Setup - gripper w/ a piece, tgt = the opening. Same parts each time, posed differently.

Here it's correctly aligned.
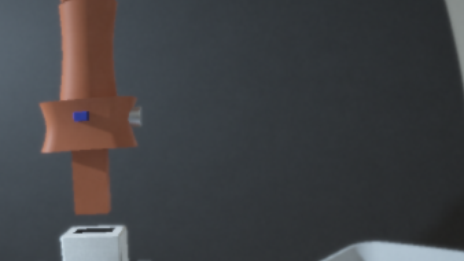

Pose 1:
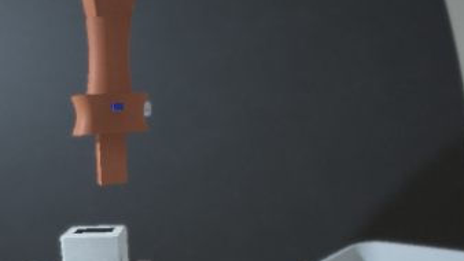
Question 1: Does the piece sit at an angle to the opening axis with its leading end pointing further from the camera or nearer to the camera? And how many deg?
further, 1°
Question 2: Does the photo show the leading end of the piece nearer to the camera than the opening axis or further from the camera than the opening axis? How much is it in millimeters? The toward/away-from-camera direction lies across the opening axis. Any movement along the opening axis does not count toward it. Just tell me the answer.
further, 26.1 mm
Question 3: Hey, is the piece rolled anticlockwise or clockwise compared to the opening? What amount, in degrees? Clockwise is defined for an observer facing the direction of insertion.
anticlockwise, 27°
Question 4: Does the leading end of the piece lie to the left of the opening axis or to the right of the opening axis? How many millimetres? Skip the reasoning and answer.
right, 5.0 mm

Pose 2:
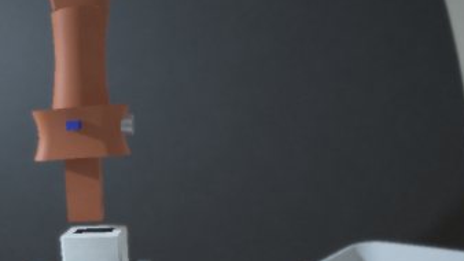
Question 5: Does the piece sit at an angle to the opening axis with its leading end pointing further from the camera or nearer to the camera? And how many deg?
0°
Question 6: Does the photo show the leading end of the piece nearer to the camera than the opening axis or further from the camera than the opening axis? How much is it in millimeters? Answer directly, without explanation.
further, 0.4 mm
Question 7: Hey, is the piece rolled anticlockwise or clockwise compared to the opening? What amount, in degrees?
0°
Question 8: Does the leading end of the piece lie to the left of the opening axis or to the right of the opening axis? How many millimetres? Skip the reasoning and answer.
left, 1.6 mm

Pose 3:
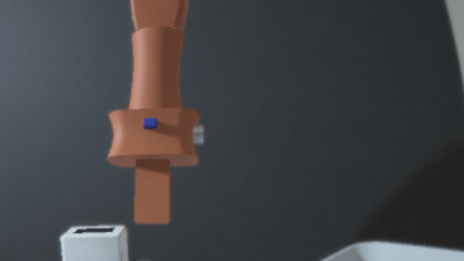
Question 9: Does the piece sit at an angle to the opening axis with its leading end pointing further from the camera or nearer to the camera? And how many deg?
nearer, 17°
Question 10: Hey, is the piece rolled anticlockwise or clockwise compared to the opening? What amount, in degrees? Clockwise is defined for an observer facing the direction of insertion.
clockwise, 2°
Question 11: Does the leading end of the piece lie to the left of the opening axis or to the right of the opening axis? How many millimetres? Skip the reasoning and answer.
right, 12.5 mm

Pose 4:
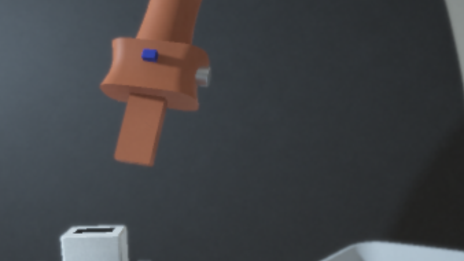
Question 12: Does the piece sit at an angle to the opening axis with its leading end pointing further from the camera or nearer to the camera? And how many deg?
nearer, 12°
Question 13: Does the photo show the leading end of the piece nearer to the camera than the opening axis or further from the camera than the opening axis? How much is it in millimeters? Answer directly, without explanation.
nearer, 6.7 mm
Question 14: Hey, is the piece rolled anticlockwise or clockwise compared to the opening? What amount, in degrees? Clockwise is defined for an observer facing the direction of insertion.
clockwise, 9°
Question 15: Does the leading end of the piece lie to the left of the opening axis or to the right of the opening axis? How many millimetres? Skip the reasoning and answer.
right, 8.6 mm

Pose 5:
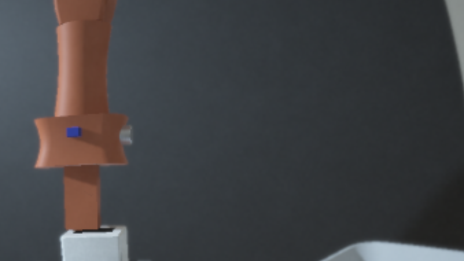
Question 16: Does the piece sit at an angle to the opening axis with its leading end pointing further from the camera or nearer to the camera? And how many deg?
nearer, 6°
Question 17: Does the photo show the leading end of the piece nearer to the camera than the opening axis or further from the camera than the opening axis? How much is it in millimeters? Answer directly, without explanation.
further, 0.9 mm
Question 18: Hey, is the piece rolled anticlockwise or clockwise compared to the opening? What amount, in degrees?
0°
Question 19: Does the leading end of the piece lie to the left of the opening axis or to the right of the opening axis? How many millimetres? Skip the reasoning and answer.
left, 2.4 mm

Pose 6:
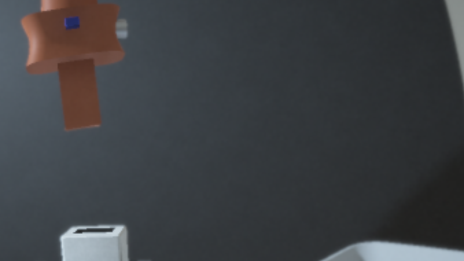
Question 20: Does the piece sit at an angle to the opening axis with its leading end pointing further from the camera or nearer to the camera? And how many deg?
nearer, 4°
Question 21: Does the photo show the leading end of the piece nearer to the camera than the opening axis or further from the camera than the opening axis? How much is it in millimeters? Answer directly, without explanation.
nearer, 3.2 mm
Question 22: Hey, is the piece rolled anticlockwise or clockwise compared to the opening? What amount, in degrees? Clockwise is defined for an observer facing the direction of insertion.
anticlockwise, 16°
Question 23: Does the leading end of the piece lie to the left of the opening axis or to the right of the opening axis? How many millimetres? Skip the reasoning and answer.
left, 1.2 mm

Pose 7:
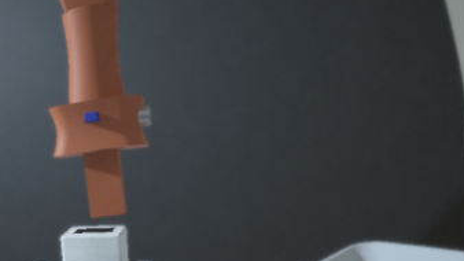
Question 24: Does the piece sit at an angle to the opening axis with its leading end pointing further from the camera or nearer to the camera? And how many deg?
nearer, 6°
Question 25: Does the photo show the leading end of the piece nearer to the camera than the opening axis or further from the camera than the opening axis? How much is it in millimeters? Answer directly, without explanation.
nearer, 0.8 mm
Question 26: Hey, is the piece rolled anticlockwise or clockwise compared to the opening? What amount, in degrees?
0°
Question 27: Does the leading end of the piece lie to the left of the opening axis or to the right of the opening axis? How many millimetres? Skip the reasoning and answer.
right, 3.3 mm
